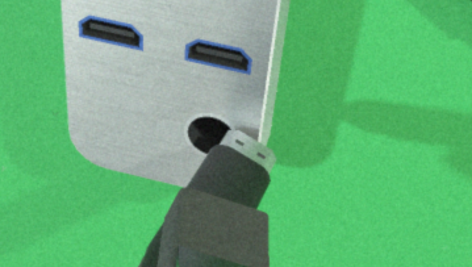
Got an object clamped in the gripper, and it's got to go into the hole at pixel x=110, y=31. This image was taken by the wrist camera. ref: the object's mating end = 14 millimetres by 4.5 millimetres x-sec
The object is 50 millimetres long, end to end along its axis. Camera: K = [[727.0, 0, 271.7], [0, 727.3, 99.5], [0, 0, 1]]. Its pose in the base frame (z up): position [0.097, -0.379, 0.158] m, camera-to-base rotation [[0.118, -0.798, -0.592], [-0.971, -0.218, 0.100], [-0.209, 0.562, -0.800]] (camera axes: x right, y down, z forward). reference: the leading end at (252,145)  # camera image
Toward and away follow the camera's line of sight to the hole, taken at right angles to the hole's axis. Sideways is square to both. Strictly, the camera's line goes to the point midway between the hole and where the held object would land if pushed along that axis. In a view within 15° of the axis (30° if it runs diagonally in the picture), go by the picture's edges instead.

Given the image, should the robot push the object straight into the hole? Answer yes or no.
No. Swing the object's tail end 6 degrees to the right, pivoting on its leading end. Roll it 18 degrees anticlockwise, as seen from its tail end. Shift the object 43.5 mm to the left and 8.3 mm toward the viewer. Then guide it straight in.
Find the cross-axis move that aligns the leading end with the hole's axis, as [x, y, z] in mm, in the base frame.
[23.0, 37.8, 0.0]
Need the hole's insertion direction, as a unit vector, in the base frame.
[0.00, 0.00, -1.00]
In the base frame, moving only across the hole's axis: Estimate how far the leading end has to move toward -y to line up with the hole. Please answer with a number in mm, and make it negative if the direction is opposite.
-37.8
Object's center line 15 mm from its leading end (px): (231,181)
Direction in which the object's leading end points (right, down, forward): [0.30, -0.50, 0.81]
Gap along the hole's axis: 1.9 mm
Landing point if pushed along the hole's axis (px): (253,140)
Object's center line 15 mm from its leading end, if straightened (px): (237,184)
